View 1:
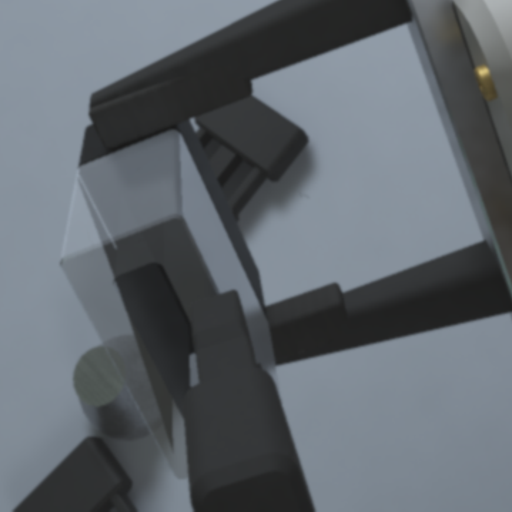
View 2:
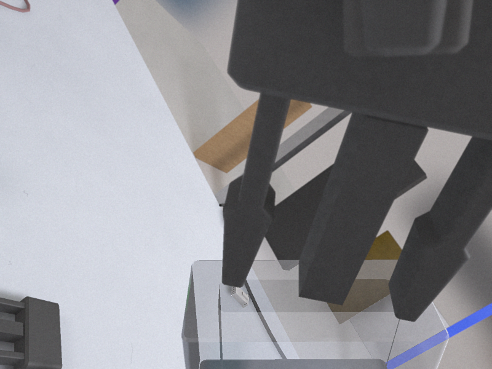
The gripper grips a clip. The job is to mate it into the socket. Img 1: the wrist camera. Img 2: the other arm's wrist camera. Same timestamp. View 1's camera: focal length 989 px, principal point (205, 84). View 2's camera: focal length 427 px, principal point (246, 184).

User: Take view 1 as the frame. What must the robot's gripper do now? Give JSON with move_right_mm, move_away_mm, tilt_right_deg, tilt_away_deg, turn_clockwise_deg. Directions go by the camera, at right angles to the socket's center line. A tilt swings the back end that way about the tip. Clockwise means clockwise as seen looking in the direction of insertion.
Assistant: {"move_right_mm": -8.2, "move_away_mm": 2.1, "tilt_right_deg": -2, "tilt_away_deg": 11, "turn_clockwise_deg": -6}
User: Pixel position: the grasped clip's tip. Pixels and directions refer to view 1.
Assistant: (242, 388)
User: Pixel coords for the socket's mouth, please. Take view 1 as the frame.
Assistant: (178, 355)
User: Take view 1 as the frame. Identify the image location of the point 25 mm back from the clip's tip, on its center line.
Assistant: (266, 502)
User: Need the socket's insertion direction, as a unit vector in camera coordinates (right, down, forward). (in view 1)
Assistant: [-0.04, -0.35, 0.94]
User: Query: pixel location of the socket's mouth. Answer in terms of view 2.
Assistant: (308, 294)
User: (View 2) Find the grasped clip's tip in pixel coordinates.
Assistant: (318, 284)
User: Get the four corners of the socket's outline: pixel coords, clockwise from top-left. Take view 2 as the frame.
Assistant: (219, 279), (392, 279), (405, 311), (217, 312)
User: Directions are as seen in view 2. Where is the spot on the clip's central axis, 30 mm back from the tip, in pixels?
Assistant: (403, 82)
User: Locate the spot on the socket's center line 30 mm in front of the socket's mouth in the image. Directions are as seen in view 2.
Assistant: (328, 131)
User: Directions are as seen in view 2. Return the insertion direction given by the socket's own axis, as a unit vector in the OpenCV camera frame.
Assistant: [0.00, 0.85, 0.53]
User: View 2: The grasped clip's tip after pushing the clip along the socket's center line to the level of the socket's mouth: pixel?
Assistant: (311, 336)
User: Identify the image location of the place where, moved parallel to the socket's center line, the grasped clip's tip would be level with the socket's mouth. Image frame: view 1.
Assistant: (236, 338)
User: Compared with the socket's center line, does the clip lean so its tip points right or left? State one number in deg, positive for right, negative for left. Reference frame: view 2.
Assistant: -10
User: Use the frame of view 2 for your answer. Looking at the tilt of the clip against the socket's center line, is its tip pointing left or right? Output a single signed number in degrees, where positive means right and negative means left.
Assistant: -10
